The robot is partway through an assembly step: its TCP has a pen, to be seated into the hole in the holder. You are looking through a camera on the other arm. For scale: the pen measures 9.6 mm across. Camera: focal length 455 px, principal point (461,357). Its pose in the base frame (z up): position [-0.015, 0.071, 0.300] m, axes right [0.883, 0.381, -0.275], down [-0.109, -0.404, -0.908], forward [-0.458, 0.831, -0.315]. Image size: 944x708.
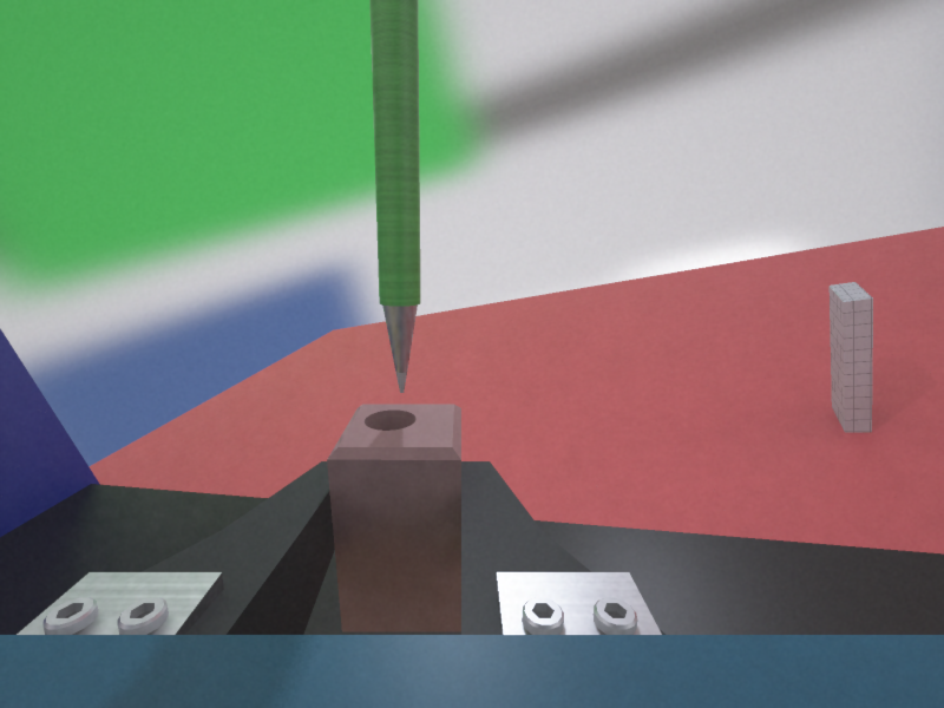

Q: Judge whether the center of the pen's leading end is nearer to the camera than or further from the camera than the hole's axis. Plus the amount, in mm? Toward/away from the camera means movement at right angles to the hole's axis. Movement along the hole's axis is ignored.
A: further, 9 mm

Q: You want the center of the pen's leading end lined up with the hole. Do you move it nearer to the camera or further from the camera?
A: nearer
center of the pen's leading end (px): (402,392)

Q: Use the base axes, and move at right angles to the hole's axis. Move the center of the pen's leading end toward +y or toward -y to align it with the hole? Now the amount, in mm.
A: -y, 9 mm
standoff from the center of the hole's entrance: 3 mm
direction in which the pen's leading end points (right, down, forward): [-0.01, 0.97, 0.25]
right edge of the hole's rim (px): (416,418)
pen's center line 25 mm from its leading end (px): (399,289)

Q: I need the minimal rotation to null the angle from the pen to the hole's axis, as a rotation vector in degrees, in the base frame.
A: [1, 0, 0]

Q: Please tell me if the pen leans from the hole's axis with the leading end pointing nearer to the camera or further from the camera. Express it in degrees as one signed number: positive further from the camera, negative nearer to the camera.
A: -1
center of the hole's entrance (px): (390,419)

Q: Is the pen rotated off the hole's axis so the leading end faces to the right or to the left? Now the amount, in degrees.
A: left, 1°
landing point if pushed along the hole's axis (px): (402,404)
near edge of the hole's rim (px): (390,430)

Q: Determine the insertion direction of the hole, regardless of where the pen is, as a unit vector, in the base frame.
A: [-0.23, -0.17, -0.96]
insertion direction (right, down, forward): [0.00, 0.96, 0.27]

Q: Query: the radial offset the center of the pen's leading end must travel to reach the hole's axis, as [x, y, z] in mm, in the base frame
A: [2.3, -8.8, 1.0]
